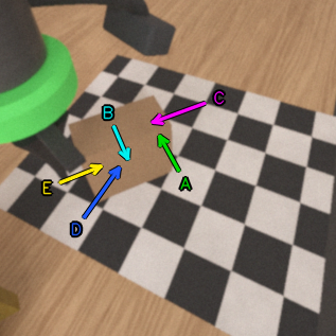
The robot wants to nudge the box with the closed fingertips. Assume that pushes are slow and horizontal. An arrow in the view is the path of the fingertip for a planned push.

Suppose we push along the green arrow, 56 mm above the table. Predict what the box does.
It slides, and turns counterclockwise by about 20° (seen from above).
